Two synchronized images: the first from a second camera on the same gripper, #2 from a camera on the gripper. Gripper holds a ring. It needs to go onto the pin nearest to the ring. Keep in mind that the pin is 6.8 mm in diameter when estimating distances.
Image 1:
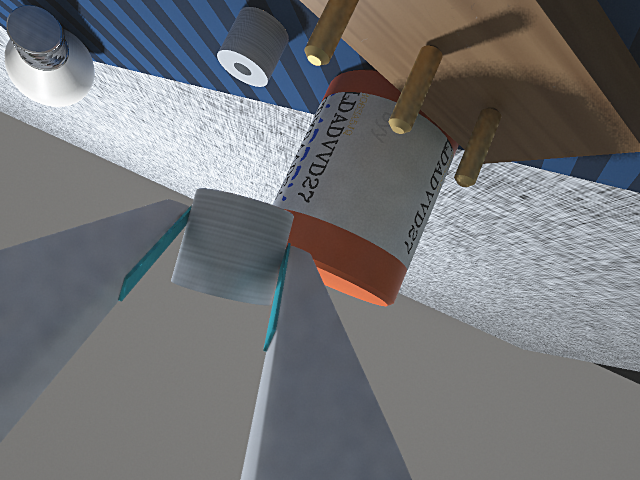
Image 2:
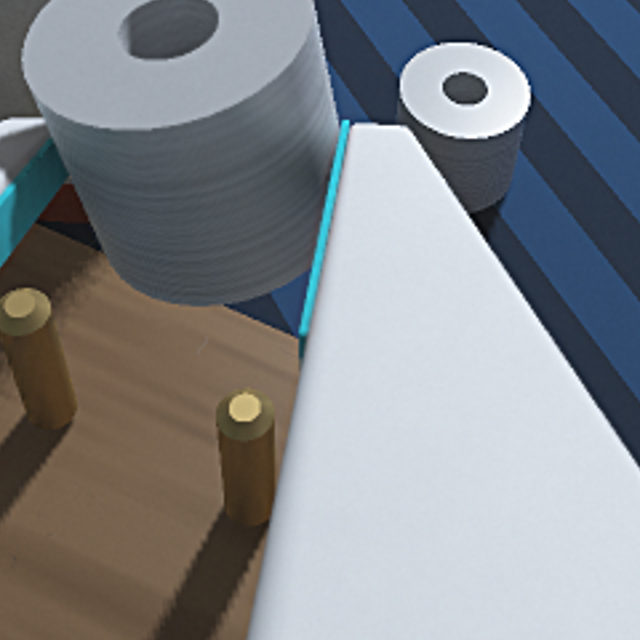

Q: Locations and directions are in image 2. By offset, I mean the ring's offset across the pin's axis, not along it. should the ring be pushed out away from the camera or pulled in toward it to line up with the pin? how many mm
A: pushed out away from the camera, 1.0 mm
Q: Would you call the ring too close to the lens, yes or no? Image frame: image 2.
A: Yes
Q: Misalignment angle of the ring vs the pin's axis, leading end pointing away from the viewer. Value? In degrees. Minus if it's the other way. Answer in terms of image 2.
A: -6
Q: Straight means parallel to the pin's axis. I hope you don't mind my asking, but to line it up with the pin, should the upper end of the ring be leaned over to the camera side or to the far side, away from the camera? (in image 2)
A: Camera side
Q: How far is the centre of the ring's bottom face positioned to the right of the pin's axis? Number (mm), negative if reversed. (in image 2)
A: -0.5
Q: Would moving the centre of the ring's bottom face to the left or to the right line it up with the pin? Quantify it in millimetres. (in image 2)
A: Right, 0.5 mm
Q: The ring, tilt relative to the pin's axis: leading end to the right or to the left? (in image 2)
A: Right
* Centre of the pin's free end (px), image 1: (314, 60)
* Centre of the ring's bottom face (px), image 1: (246, 202)
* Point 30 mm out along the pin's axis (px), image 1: (262, 167)
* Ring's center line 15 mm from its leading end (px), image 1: (229, 266)
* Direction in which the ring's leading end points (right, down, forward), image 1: [0.25, -0.97, 0.07]
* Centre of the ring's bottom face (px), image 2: (226, 206)
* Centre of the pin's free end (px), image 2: (244, 407)
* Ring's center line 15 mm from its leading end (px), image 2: (187, 83)
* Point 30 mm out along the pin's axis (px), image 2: (235, 257)
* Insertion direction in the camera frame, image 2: [-0.09, 0.64, 0.76]
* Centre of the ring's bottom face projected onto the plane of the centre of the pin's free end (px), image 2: (240, 416)
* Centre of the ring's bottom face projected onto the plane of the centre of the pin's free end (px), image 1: (316, 59)
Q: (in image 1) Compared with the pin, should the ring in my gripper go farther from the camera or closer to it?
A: It should go farther from the camera.
